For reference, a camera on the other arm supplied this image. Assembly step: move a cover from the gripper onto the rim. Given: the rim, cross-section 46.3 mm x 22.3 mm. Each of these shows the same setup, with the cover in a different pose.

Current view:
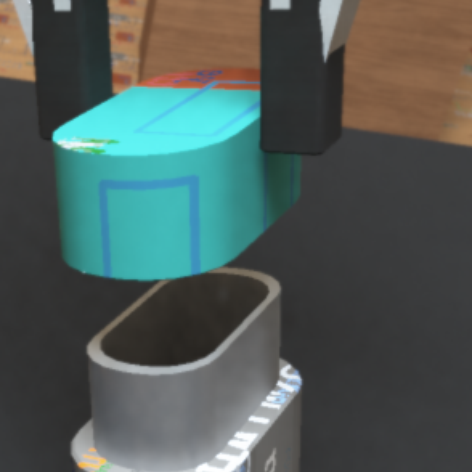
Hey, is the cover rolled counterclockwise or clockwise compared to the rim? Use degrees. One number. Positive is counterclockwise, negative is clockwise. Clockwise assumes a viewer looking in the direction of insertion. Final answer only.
0
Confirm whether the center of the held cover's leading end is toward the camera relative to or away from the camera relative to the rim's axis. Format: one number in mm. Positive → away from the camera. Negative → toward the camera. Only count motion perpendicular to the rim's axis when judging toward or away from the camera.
0
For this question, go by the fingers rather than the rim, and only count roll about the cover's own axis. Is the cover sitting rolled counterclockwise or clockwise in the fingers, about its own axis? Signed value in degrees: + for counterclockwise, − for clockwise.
0
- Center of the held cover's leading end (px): x=184, y=222

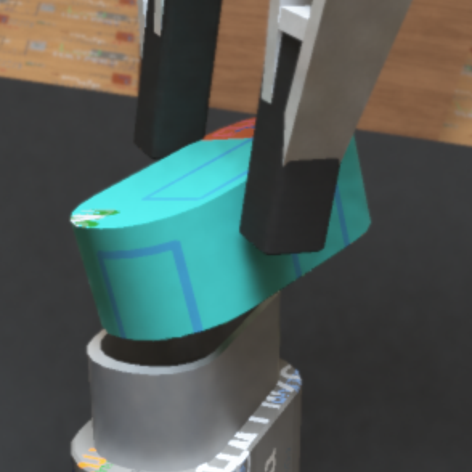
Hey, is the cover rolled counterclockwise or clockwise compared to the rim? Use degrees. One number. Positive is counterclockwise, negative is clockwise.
-20
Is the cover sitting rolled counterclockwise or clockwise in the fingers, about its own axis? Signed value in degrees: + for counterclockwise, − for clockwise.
25
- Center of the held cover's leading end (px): x=237, y=271

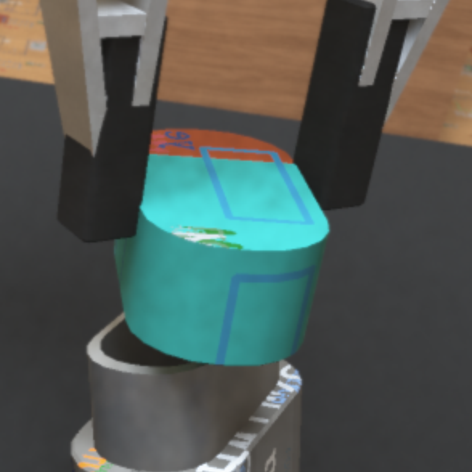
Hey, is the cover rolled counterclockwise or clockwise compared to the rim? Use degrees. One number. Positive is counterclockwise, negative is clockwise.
31
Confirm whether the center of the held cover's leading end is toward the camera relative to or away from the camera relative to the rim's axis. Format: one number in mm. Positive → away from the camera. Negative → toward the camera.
-1
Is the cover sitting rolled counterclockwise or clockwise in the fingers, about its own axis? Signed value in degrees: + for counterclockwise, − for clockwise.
-26
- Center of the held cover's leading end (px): x=202, y=290

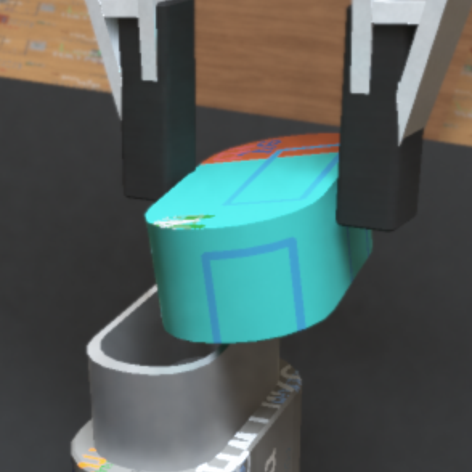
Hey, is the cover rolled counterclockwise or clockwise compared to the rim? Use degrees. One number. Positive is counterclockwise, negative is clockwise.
4
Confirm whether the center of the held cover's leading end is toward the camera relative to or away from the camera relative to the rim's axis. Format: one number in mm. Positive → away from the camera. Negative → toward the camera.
7
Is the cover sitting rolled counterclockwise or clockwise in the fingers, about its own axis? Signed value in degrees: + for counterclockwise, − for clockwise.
12
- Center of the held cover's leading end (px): x=270, y=284

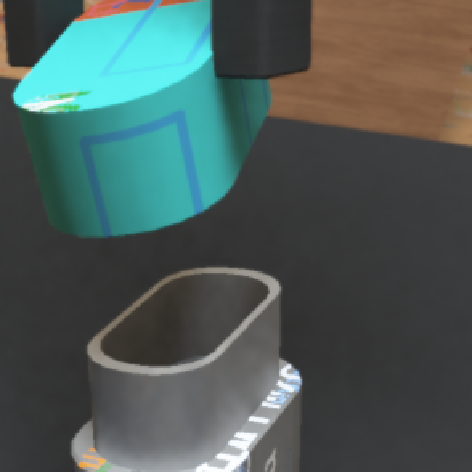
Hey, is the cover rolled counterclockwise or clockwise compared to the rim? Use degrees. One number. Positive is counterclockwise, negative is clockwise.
9
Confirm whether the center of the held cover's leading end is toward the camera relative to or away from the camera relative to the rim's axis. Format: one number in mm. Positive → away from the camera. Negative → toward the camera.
-7
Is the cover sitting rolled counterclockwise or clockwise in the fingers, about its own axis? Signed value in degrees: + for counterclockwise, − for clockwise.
29
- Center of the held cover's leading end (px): x=163, y=155
